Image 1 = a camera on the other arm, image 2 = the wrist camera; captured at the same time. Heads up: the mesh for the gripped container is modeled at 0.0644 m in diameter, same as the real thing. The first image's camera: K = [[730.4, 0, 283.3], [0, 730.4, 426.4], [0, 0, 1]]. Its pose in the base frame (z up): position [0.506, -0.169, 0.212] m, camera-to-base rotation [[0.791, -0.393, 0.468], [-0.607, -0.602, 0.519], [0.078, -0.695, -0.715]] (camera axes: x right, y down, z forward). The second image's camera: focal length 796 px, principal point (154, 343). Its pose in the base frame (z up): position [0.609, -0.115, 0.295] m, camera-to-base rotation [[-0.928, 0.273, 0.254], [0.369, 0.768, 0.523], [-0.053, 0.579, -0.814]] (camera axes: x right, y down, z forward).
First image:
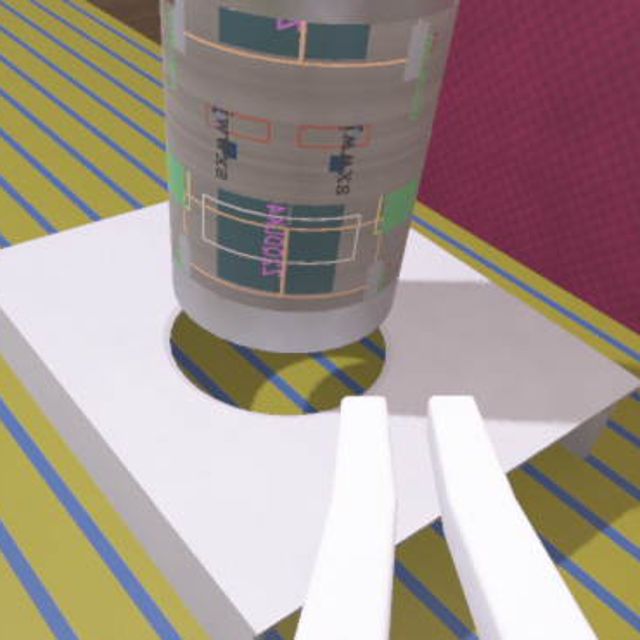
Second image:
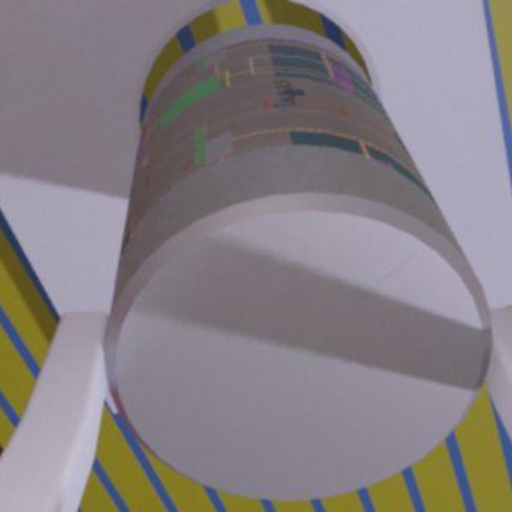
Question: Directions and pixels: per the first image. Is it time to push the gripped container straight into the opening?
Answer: Yes. It's lined up and straight, so slide it straight in.
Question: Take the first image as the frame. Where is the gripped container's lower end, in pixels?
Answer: (283, 287)
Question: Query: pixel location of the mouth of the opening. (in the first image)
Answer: (279, 337)
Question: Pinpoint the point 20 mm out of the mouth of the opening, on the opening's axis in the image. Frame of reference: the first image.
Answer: (284, 283)
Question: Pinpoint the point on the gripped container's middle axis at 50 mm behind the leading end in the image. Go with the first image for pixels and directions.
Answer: (298, 116)
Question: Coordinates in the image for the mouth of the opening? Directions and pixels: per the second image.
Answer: (255, 122)
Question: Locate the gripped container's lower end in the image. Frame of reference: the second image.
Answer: (259, 146)
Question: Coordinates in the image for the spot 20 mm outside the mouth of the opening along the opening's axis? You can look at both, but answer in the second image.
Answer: (259, 148)
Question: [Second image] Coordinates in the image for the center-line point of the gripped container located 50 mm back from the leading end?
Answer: (272, 232)
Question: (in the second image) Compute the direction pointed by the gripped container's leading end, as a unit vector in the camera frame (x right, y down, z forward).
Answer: [0.05, -0.58, 0.81]
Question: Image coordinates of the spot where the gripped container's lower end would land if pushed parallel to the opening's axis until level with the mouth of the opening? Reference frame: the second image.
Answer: (255, 121)
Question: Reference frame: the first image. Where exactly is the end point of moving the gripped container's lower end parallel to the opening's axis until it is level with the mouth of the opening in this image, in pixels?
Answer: (279, 337)
